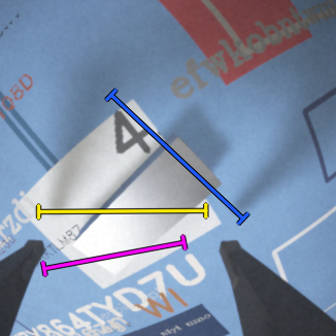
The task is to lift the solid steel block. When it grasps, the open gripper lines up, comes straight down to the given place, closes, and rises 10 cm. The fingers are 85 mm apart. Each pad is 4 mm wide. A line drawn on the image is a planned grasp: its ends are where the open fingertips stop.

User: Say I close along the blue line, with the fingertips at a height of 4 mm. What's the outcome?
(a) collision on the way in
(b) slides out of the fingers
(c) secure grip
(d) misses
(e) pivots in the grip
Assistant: c
